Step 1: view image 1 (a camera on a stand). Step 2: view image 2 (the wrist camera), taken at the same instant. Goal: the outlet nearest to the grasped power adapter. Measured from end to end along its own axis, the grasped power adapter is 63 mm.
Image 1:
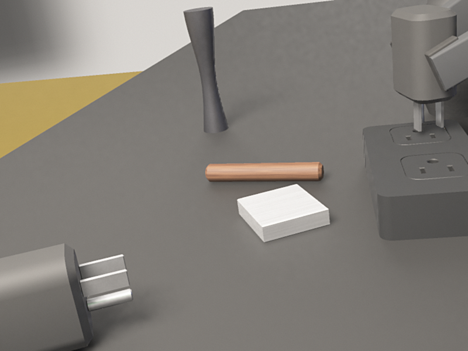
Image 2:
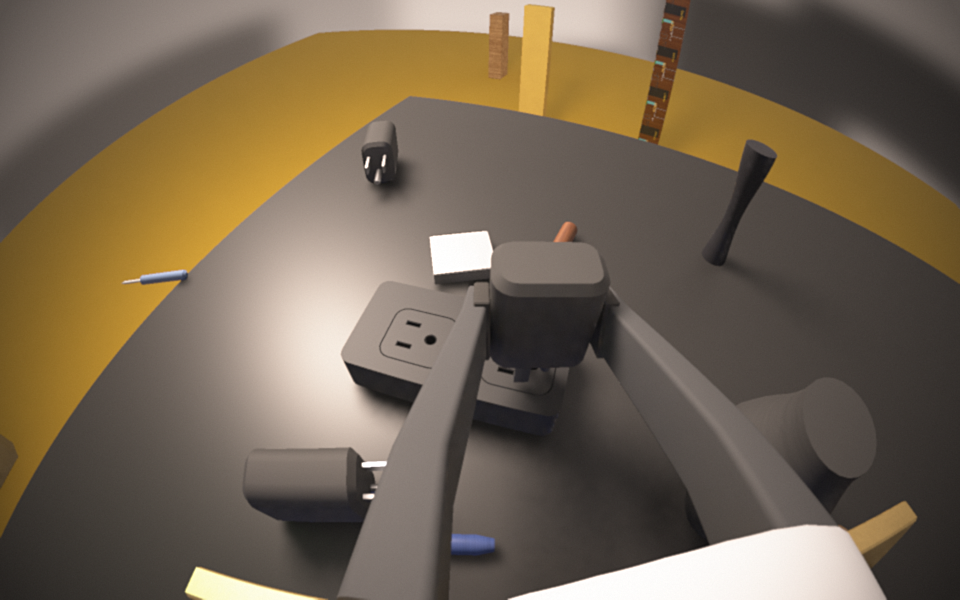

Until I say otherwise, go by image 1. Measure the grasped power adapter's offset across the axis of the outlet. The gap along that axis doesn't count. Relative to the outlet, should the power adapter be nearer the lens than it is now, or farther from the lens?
Nearer
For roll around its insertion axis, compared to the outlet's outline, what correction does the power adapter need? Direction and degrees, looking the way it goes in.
Clockwise 16.1°
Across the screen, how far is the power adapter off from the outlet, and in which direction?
2.8 mm to the right
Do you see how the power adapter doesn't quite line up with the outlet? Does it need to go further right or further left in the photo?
It needs to go further left.
